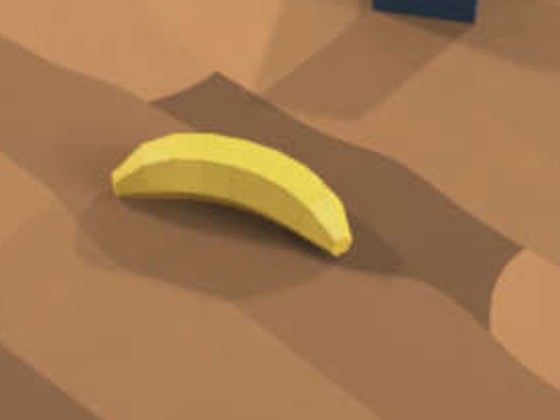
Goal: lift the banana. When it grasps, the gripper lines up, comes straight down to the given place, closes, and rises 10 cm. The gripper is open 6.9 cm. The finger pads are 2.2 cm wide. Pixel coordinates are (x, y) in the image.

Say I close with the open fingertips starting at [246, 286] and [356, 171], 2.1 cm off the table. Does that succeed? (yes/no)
no
